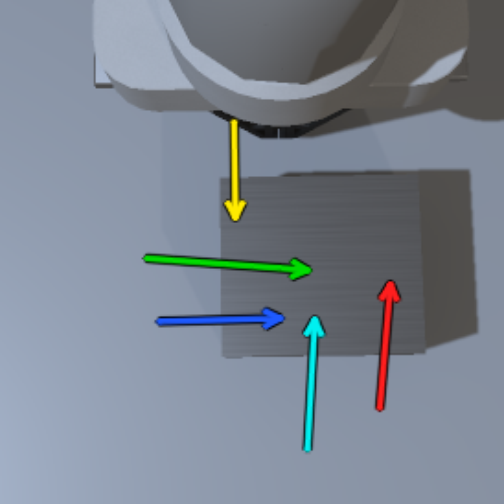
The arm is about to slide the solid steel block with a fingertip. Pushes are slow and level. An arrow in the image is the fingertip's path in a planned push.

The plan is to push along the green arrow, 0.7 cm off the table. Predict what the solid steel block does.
It slides along with almost no turn.
